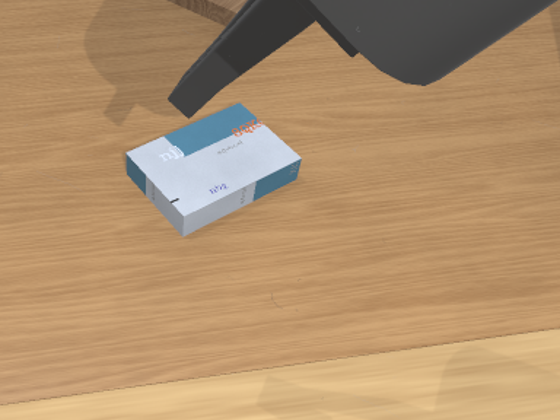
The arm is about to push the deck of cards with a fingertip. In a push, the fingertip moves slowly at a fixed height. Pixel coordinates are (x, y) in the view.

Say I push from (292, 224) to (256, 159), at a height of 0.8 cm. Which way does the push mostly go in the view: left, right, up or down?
up

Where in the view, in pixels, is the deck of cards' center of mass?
(212, 166)

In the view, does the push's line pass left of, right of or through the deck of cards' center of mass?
Right of it

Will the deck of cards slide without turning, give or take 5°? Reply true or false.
false
